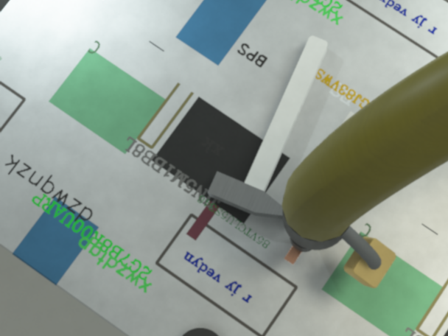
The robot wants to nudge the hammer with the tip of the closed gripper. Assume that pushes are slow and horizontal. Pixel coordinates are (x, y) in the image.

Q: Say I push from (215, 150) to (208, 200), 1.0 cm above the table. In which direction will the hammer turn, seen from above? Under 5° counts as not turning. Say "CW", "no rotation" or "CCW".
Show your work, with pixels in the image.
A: In the image, it goes mostly down.
The center of mass is at (250, 188).
The push's line passes left of the center of mass.
Pushing down, left of the center of mass, turns it counterclockwise.
Answer: CCW
